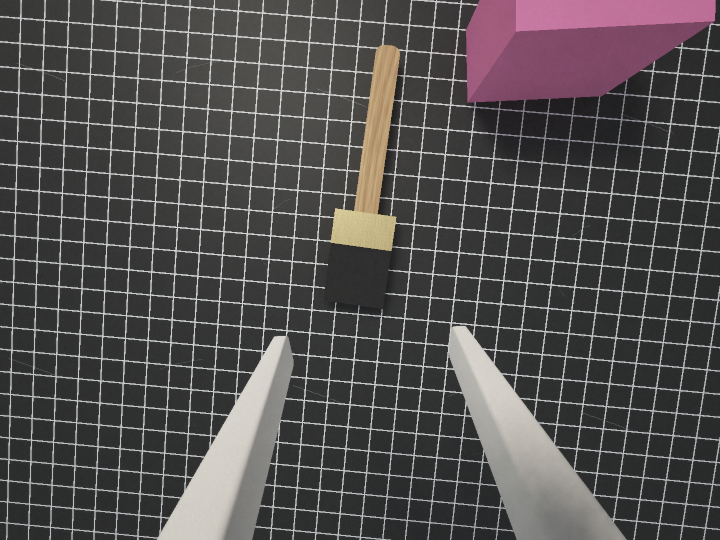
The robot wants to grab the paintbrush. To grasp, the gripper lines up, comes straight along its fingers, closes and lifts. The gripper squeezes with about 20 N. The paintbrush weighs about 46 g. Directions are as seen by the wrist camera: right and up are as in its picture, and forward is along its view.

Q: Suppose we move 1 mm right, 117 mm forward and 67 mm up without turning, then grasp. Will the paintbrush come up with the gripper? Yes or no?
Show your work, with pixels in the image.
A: Open fingertips: (326, 222) and (406, 217)
Their height above the table: 10 mm
Way in: clear.
The fingers overlap it by 7 mm from their tips.
Width at the pads: 49 mm
Once gripped, the pads press on it about 5° from head-on.
Weight: about 46 g
Center of mass: (366, 207)
The pads can hold that.
Answer: Yes

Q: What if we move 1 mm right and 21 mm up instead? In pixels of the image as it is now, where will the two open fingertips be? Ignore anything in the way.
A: (292, 293) and (451, 284)

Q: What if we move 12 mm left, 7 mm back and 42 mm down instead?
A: (253, 468) and (422, 460)
